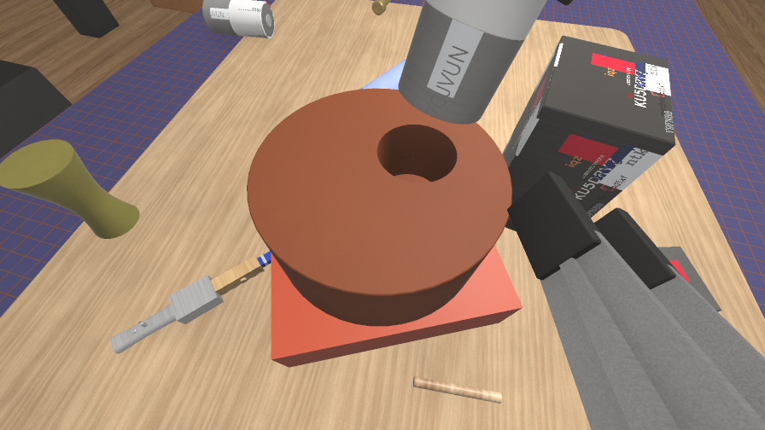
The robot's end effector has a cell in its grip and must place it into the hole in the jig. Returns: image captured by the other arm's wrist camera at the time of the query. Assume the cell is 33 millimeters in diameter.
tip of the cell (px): (440, 99)
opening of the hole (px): (417, 151)
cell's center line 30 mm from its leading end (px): (480, 6)
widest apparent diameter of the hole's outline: 80 px
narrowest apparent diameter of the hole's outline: 58 px
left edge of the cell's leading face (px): (398, 84)
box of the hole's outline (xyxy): [377, 124, 457, 183]
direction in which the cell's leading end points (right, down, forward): [-0.26, 0.65, 0.71]
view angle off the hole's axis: 45.1 degrees

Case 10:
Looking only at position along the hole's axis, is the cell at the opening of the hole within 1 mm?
no
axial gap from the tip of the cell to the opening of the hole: 26 mm
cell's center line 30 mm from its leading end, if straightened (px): (459, 9)
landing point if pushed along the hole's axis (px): (429, 150)

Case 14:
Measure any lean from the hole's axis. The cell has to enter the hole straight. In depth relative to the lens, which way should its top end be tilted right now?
Toward the lens

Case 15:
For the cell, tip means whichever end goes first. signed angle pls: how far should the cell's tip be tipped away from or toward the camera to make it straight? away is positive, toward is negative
+12.8°

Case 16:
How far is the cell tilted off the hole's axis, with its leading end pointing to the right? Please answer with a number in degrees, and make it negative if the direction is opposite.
-11.4

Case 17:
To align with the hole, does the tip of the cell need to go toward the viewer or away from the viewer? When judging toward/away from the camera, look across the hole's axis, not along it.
toward

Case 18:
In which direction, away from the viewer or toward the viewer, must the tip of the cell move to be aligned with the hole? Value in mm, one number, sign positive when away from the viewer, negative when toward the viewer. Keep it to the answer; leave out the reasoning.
-2
